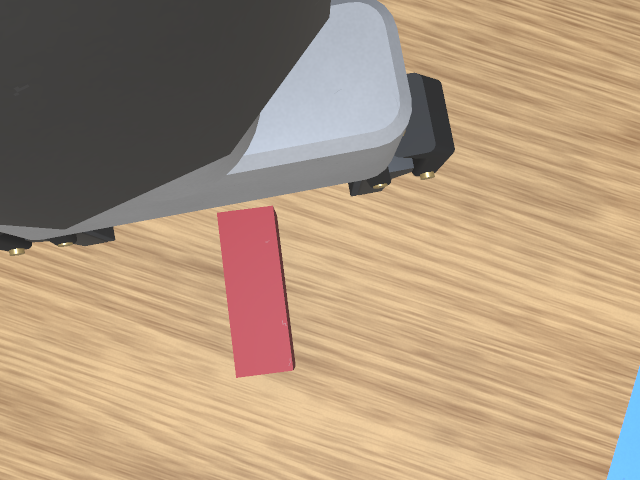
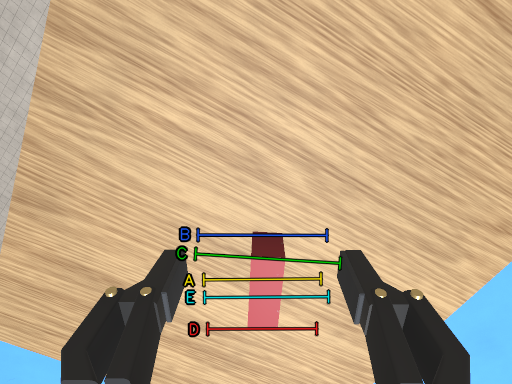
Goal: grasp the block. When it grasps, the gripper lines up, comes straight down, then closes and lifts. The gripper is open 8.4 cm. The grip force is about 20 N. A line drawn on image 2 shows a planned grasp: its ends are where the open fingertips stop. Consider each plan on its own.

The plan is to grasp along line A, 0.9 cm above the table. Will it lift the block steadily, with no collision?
Yes

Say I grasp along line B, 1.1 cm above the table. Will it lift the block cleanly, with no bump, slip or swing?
Yes

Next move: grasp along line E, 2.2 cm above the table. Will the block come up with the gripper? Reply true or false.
true
